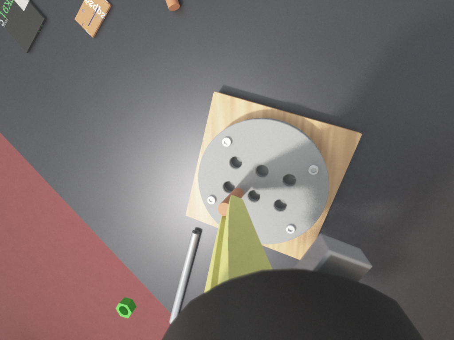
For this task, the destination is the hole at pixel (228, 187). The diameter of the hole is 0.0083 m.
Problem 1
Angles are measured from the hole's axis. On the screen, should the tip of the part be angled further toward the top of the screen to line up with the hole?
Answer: Yes

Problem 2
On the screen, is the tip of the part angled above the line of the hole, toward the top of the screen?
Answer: No

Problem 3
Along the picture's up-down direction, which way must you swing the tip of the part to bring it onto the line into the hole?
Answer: Upward

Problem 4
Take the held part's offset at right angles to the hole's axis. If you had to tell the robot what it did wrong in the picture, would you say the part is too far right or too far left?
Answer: I'd say it's too far right.

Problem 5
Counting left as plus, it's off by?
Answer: -6.7 mm

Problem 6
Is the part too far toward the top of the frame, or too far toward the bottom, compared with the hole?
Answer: Too far toward the bottom
